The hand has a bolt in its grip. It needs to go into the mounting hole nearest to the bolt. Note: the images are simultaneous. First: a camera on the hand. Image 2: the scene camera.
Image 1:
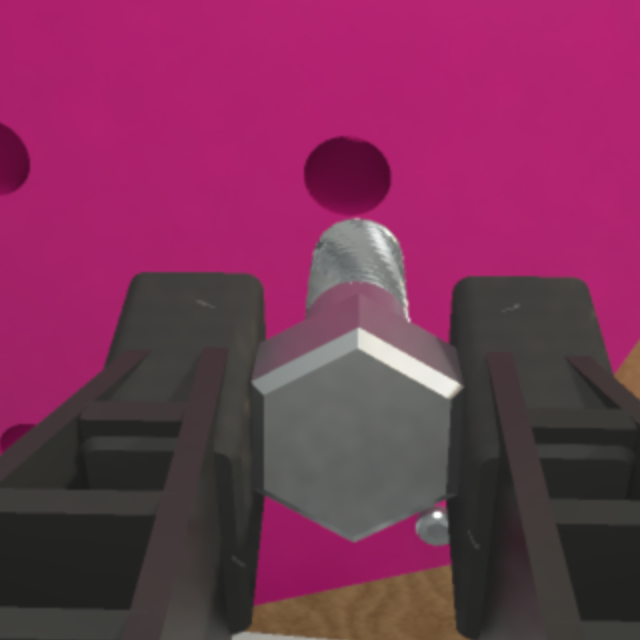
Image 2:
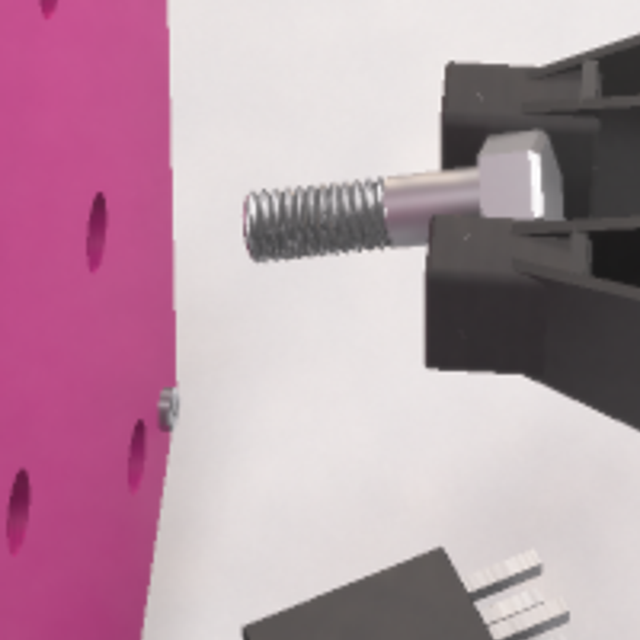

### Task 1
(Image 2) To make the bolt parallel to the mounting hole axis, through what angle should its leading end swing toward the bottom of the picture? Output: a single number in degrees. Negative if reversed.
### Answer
-10
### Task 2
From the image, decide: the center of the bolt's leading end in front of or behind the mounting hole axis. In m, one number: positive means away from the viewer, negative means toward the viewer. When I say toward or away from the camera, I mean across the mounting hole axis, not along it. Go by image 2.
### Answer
0.0015
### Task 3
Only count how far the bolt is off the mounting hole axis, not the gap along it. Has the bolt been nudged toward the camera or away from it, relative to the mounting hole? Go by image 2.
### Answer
Away from it
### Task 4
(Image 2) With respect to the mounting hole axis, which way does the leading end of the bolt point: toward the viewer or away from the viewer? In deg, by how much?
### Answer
Away, 6°
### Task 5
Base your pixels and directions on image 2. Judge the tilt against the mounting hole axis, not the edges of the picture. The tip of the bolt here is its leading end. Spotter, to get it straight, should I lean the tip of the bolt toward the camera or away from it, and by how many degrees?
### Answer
Toward the camera, 6°
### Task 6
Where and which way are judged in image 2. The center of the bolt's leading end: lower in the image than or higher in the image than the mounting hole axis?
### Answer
Higher
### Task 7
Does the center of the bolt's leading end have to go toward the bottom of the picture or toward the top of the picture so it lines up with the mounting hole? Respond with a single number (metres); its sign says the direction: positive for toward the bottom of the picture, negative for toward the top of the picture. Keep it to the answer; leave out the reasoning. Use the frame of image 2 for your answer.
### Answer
0.0017
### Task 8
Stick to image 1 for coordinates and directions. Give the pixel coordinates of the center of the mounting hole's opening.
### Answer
(347, 176)
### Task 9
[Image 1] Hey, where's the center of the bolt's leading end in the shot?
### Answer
(357, 260)
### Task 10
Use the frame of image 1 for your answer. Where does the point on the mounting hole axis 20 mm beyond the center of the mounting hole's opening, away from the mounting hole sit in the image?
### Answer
(326, 279)
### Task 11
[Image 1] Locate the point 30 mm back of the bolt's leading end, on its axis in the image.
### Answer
(356, 422)
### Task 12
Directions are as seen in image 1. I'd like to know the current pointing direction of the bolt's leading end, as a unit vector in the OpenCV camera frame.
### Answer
[0.03, -0.33, 0.94]
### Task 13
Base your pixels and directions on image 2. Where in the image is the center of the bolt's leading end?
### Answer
(252, 227)
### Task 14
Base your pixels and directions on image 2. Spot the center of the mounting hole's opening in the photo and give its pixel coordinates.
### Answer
(96, 232)
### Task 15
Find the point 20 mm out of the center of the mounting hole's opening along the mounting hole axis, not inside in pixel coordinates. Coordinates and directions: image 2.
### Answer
(281, 246)
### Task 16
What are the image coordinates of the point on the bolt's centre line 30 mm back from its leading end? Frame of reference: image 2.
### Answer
(525, 197)
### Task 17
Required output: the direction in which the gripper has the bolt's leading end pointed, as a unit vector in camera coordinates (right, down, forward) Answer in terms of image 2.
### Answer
[-0.98, 0.12, 0.16]
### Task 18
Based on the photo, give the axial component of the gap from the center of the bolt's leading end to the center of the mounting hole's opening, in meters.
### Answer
0.0165 m
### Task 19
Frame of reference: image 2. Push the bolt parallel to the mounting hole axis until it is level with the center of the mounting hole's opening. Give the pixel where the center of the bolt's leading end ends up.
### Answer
(101, 216)
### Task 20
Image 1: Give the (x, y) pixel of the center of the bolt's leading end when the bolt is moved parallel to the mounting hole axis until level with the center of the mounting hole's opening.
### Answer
(370, 177)
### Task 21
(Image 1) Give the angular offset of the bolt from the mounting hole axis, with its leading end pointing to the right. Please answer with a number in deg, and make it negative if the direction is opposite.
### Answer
-3
